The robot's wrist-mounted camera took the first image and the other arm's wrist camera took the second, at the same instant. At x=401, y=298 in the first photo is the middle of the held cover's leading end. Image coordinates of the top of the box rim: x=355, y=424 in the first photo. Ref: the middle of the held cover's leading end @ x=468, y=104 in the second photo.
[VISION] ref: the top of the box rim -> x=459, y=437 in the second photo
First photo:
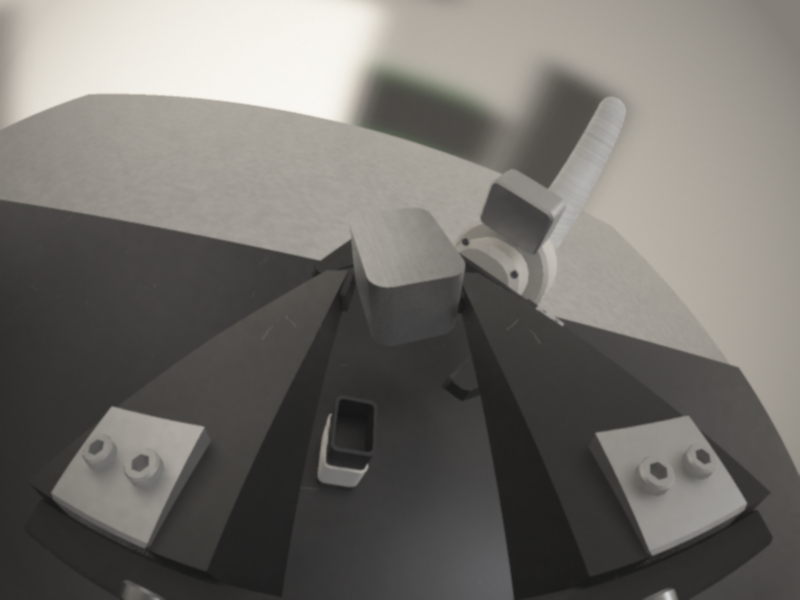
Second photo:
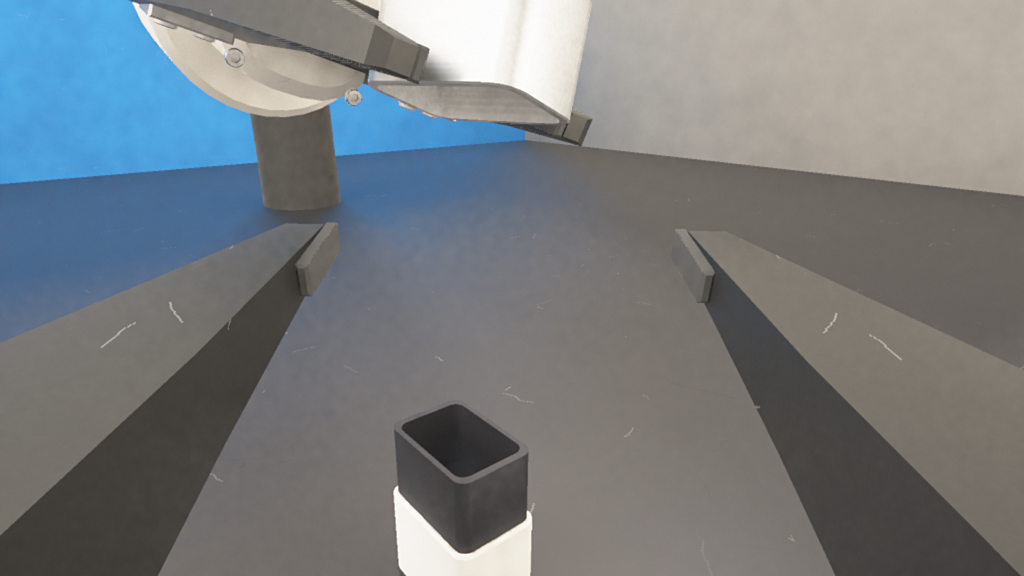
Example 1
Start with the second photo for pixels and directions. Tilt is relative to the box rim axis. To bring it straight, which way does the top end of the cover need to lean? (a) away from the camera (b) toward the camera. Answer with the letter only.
b
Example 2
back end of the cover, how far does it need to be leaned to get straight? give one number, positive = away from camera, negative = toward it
-15°
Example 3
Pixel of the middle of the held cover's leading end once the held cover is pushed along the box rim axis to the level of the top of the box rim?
x=473, y=440
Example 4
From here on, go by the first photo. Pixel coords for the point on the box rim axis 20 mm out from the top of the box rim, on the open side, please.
x=366, y=399
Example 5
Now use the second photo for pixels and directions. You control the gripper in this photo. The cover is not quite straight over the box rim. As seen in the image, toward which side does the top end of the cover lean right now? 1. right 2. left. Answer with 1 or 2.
1
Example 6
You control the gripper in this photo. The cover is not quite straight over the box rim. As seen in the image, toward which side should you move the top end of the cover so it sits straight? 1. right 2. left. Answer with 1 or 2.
2
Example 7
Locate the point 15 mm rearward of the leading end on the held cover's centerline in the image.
x=484, y=17
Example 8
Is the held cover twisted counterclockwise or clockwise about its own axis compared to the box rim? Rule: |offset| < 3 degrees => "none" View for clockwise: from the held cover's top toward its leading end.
Counterclockwise
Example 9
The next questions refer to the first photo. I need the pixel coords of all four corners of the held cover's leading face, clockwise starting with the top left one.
x=352, y=271, x=421, y=259, x=460, y=331, x=375, y=350
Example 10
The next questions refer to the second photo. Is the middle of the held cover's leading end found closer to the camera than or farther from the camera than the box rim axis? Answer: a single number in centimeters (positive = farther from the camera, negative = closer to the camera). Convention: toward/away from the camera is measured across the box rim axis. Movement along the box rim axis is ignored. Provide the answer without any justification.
-0.14
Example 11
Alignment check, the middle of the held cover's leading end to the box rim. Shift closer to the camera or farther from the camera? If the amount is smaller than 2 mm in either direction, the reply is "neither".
neither
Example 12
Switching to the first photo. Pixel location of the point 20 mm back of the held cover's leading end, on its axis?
x=403, y=241
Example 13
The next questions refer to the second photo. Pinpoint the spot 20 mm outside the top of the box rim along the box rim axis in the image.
x=456, y=353
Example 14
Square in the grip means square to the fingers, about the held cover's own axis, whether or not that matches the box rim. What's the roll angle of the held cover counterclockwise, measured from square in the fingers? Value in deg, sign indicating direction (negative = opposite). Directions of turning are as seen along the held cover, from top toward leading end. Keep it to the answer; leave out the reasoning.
17
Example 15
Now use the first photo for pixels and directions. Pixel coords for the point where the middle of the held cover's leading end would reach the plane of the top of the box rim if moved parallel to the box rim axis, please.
x=351, y=417
